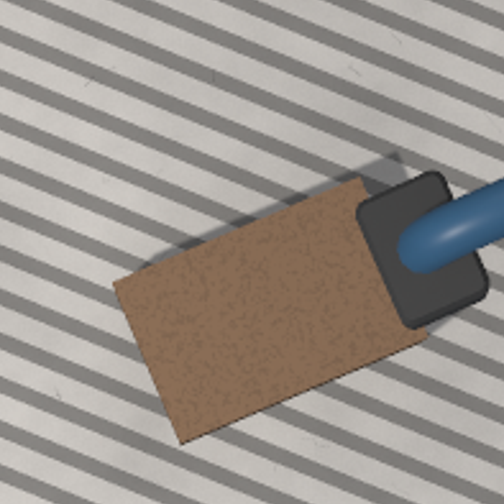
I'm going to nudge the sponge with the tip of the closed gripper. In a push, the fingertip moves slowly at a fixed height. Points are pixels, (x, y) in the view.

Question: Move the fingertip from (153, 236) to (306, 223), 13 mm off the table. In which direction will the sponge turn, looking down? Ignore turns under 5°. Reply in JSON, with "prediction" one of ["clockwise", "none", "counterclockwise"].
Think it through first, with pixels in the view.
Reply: In the view, it goes mostly right.
The center of mass is at (268, 313).
The push's line passes above the center of mass.
Pushing right, above the center of mass, turns it clockwise.
Answer: {"prediction": "clockwise"}
